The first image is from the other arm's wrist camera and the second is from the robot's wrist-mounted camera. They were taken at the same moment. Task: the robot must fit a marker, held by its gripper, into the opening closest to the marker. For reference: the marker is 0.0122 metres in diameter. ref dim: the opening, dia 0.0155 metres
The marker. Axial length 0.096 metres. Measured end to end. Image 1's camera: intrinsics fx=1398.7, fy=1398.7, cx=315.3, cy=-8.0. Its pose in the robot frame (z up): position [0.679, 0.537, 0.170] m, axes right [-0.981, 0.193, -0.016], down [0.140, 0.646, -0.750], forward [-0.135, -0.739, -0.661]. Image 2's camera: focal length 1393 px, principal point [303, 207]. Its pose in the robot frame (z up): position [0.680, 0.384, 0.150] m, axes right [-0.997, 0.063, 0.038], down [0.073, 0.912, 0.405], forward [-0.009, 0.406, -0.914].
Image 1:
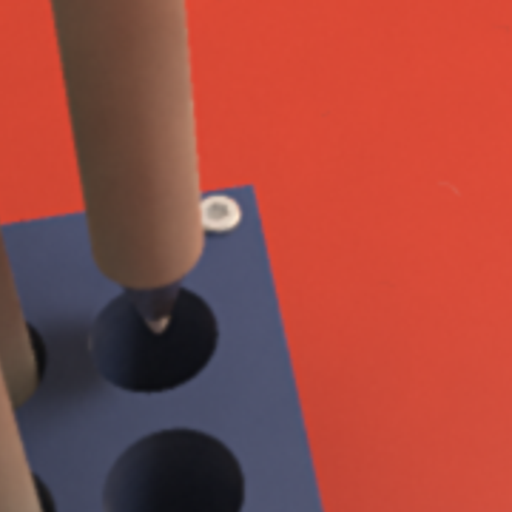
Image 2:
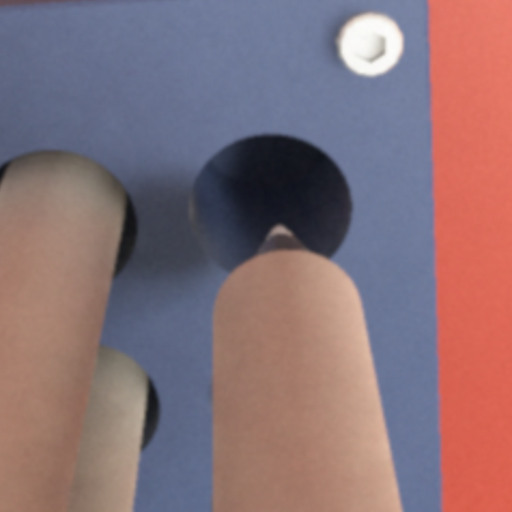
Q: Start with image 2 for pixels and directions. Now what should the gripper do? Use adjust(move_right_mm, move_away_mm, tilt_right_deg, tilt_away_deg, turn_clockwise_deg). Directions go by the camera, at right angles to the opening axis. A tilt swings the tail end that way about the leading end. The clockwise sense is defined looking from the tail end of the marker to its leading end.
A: adjust(-0.7, -1.0, -1, -1, 0)
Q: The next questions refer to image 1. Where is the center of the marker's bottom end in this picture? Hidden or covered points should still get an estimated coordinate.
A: [158, 328]
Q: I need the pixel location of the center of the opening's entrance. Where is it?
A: [153, 336]
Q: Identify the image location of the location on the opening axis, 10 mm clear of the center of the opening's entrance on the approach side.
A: [145, 285]
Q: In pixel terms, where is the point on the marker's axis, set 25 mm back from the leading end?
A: [141, 190]
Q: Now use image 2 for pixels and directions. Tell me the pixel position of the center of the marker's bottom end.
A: [279, 232]
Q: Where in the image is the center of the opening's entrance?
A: [270, 209]
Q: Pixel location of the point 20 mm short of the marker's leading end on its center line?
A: [289, 339]
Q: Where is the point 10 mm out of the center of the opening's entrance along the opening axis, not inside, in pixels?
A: [272, 256]
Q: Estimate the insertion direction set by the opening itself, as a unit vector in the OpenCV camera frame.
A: [-0.04, -0.40, 0.91]
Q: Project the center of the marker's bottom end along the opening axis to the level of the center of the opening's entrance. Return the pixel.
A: [278, 219]
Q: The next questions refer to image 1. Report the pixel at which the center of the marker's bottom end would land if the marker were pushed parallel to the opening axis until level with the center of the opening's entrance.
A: [160, 342]
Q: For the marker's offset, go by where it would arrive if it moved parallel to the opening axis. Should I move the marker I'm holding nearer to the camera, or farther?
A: I should move it farther.
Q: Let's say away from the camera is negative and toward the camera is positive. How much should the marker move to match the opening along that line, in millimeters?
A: -1.1 mm
